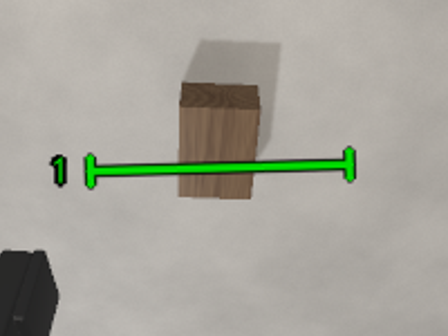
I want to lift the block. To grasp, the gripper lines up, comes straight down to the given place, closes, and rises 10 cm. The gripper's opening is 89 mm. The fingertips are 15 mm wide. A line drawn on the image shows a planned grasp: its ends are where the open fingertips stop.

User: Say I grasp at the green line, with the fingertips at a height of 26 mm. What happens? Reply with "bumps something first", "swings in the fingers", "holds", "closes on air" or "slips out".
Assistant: closes on air
